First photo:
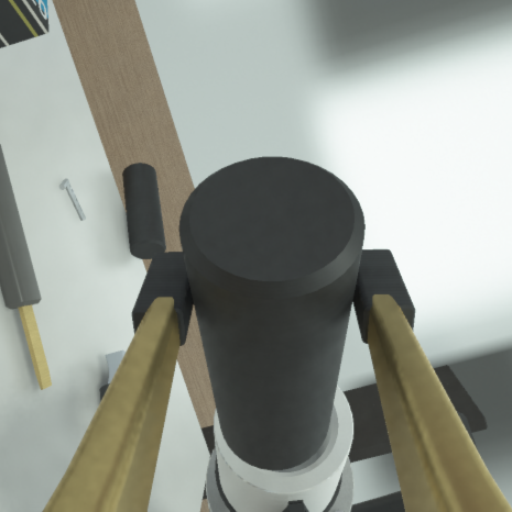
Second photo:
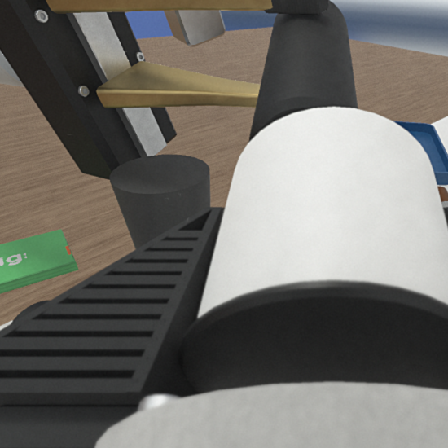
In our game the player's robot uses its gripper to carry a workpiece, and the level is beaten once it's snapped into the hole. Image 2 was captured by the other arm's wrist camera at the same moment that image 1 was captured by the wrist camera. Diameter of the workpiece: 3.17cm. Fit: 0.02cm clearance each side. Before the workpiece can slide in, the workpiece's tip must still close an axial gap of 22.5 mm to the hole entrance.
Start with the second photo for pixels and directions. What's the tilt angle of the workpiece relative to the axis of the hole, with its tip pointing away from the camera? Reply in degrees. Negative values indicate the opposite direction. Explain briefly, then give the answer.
Tip at [305, 154]
50 mm back along its center line: [309, 75]
If it were straight, that would be at [312, 69]
The difference has a component of 5.7 px farther from the camera
At about 2.72 px/mm, that's 5.7 / 2.72 = 2.1 mm
Its back end leans asin(2.1 / 50) = 2° that way, so its tip points closer to the camera
Answer: -2
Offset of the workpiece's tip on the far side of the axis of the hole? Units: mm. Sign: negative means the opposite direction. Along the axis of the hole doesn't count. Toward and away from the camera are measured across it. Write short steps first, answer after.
The second photo: tip at [305, 154], hole at [333, 196]
The first photo: tip at [274, 416], hole at [283, 421]
Let g be the gap along the axis, d the offset away from the second photo's camera, and s the offset to the right in the second photo
s ≈ -7.5 mm
In the second photo it looks 11.5 mm out along the axis: 0.66 g - 0.75 d - 0.04 s = 11.5
In the first photo it looks -2.7 mm across the axis (right is positive): -0.96 d - 0.29 s = -2.7
Solving: g = 22.7 mm, d = 5.1 mm
Answer: 5.1
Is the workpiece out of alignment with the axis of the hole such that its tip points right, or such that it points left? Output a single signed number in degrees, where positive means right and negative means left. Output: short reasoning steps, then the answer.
Tip at [305, 154]
50 mm back along its center line: [309, 75]
If it were straight, that would be at [312, 69]
The difference has a component of 3.1 px left
At about 2.8 px/mm, that's 3.1 / 2.8 = 1.1 mm
Its back end leans asin(1.1 / 50) = 1° that way, so its tip points right
Answer: 1
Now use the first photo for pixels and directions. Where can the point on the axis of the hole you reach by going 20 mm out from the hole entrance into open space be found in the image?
[286, 394]
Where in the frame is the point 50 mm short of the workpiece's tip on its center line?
[273, 330]
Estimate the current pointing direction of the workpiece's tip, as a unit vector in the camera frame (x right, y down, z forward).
[0.02, 0.61, 0.80]
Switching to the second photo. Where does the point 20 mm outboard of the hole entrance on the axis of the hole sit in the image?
[333, 145]
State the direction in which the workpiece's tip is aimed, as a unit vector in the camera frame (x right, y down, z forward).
[0.02, 0.72, -0.70]
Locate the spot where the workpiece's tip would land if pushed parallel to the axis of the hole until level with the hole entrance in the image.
[301, 210]
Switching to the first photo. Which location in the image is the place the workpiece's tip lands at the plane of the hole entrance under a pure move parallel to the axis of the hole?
[272, 445]
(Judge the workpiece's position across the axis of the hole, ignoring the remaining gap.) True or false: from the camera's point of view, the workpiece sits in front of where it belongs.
True
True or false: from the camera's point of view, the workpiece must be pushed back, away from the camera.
True
